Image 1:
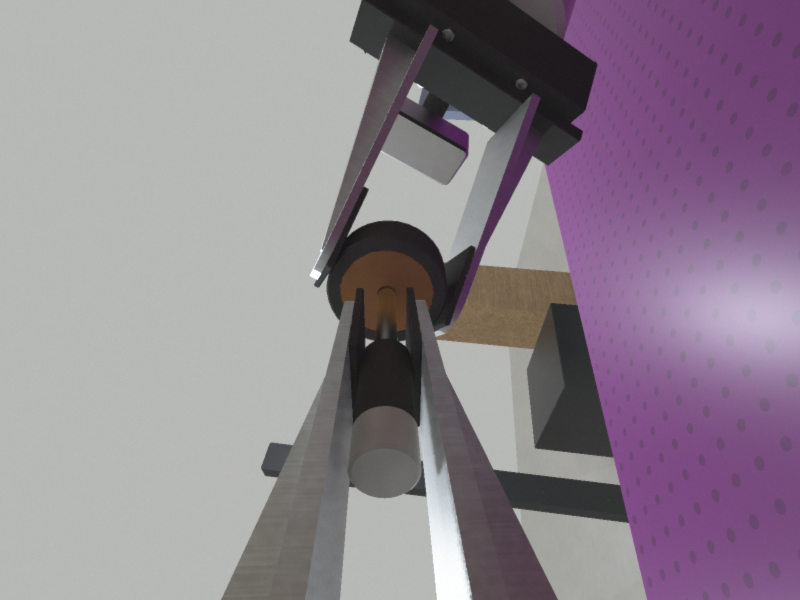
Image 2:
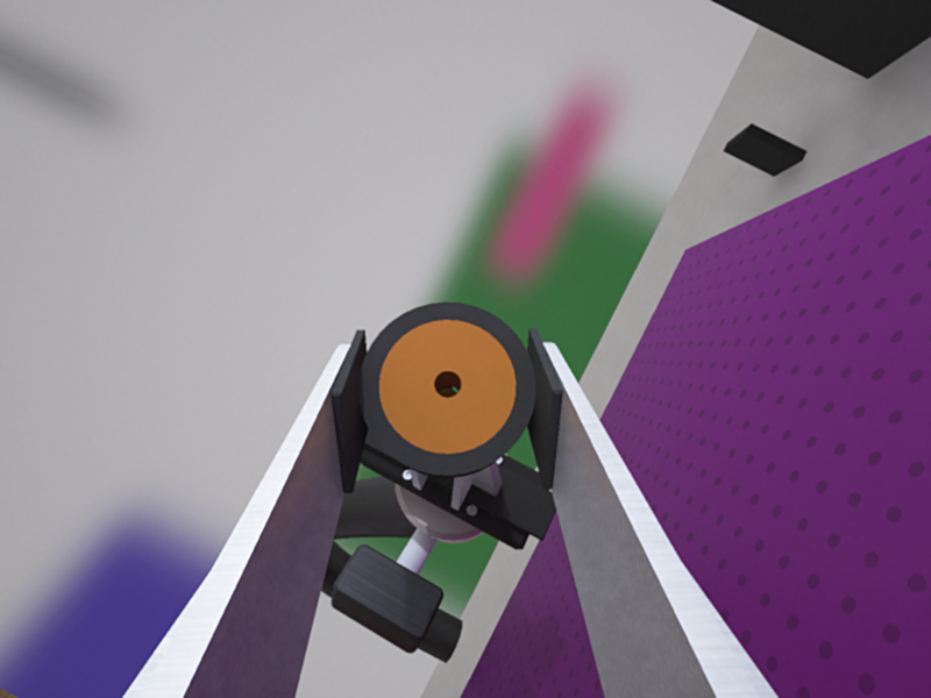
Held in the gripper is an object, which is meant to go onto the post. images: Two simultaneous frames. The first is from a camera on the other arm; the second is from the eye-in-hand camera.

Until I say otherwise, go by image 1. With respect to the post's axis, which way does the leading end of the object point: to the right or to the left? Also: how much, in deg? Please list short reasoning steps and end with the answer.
Leading end at [386, 293]
10 mm back along its center line: [388, 279]
If it were straight, that would be at [387, 281]
The difference has a component of 1.2 px to the right
At about 2.95 px/mm, that's 1.2 / 2.95 = 0.4 mm
Its tail end leans asin(0.4 / 10) = 2° that way, so its leading end points to the left
Final answer: left, 2°
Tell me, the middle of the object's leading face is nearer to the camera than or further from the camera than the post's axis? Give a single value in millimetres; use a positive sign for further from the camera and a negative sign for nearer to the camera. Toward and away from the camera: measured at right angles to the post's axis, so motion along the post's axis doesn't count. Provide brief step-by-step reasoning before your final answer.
Image 1: leading end at [386, 293], post at [386, 296]
Image 2: leading end at [447, 397], post at [447, 399]
Let g be the gap along the axis, d the offset away from image 1's camera, and s the offset to the right in image 1
s ≈ 0.0 mm
In image 1 it looks 0.8 mm out along the axis: 0.41 g - 0.91 d = 0.8
In image 2 it looks 0.5 mm out along the axis: 0.28 g + 0.85 d - 0.44 s = 0.5
Solving: g = 1.9 mm, d = 0.0 mm
Final answer: 0.0
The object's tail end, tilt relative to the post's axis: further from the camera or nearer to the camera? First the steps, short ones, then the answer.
Leading end at [386, 293]
10 mm back along its center line: [388, 279]
If it were straight, that would be at [387, 281]
The difference has a component of 2.2 px nearer to the camera
At about 2.73 px/mm, that's 2.2 / 2.73 = 0.8 mm
Its tail end leans asin(0.8 / 10) = 5° that way, so its leading end points further from the camera
Final answer: nearer
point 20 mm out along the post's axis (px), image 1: [387, 273]
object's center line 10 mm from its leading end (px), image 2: [447, 388]
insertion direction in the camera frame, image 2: [-0.03, 0.38, 0.93]
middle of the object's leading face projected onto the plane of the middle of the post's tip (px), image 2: [447, 399]
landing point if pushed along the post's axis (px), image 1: [386, 296]
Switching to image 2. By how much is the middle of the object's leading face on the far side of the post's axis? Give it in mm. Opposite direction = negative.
0.0
